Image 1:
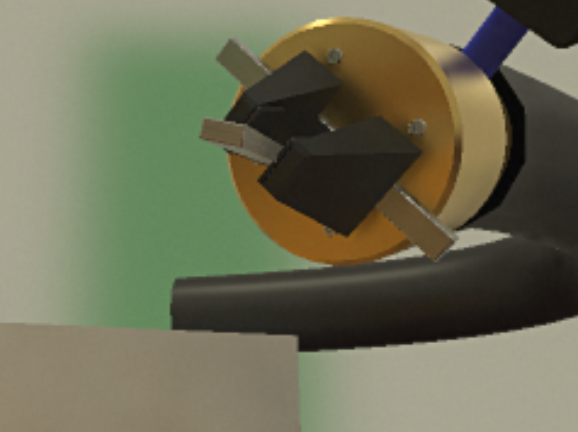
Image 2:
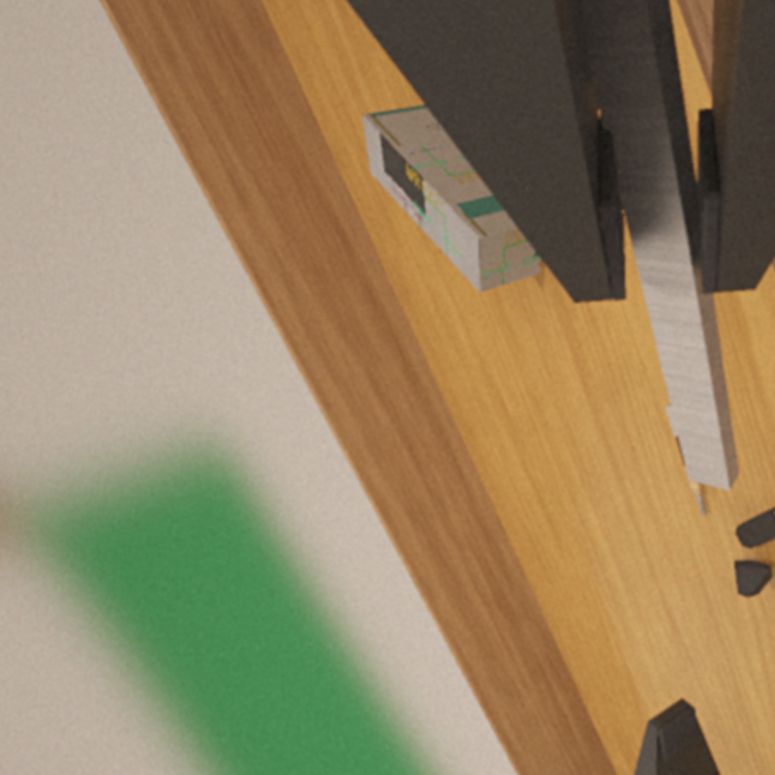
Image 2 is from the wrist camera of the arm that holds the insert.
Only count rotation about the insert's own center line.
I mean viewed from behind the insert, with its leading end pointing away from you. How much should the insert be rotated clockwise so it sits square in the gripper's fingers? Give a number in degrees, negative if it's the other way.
-30

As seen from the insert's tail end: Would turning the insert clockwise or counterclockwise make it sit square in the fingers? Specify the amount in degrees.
Counterclockwise, 30°

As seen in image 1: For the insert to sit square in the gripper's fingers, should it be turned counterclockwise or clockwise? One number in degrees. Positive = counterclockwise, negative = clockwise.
-30
